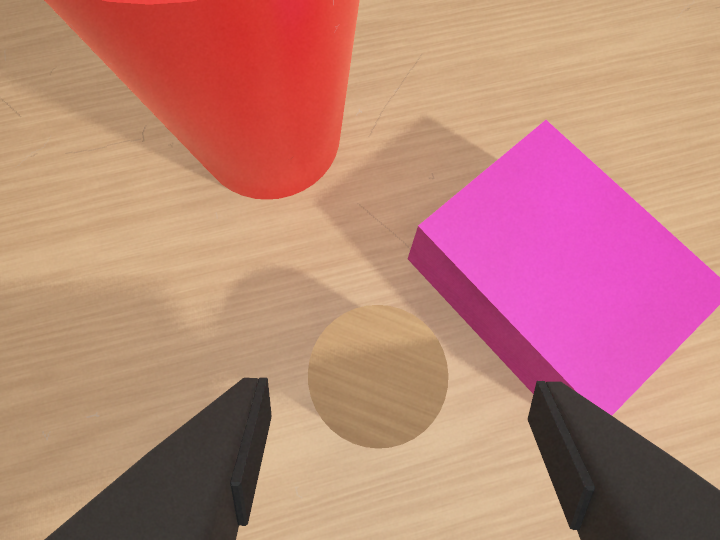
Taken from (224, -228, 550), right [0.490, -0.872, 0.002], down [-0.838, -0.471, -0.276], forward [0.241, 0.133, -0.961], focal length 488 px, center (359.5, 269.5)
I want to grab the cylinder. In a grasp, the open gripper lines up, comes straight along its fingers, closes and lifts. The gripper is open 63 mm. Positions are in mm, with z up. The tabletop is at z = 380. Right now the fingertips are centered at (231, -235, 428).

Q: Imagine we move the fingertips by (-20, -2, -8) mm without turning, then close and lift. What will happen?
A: The fingers miss it, and close on air.
